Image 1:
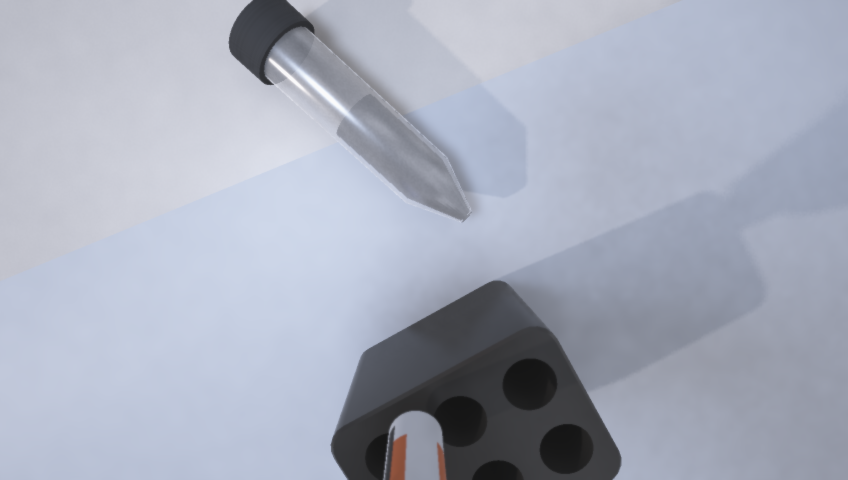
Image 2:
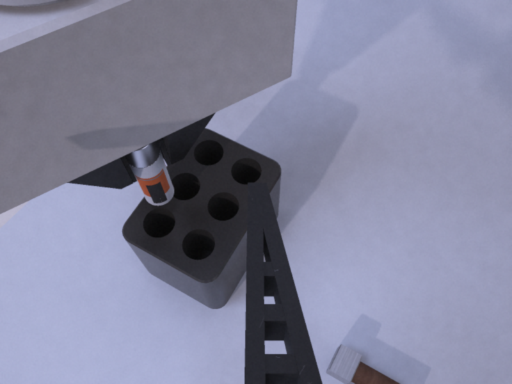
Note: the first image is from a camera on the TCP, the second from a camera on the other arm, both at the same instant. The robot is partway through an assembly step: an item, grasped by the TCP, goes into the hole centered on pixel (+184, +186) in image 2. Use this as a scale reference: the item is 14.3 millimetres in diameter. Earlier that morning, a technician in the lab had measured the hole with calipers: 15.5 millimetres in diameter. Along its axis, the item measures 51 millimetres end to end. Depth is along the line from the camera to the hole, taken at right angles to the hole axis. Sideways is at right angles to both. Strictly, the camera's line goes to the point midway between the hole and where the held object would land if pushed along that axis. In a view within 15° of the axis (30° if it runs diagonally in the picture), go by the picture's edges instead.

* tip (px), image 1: [415, 435]
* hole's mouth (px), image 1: [460, 421]
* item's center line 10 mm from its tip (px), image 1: [415, 461]
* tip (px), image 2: [159, 192]
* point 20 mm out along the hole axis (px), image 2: [178, 166]
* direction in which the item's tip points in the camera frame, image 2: [0.01, 0.45, 0.89]
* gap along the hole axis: 6.1 mm
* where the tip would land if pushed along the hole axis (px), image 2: [161, 198]
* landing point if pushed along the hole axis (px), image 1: [415, 421]

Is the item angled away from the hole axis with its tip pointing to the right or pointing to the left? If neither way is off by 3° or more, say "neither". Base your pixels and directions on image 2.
neither

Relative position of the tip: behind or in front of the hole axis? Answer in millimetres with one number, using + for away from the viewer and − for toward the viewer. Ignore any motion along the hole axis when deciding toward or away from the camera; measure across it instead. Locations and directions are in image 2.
-1.7

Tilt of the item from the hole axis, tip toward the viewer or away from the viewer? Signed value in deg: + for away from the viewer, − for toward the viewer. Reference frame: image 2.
0.2

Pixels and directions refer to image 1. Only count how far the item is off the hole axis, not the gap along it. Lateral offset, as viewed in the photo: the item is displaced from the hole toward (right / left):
Left
